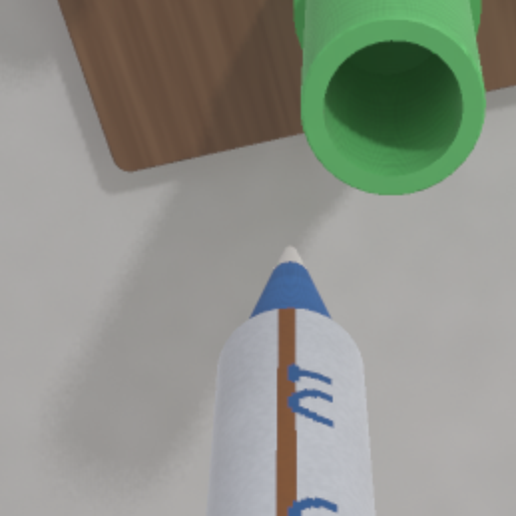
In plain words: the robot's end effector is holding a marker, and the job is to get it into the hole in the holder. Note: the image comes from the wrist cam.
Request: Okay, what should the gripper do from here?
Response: Tilt the marker's rear end 4° away from the camera, pivoting on its leading end. Move the marker 14.4 mm right and 8.0 mm towards the camera. Then guide it straight in.
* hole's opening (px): (393, 110)
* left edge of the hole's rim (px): (323, 110)
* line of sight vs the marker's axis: 24°
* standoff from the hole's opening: 28.6 mm
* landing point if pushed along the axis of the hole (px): (295, 161)
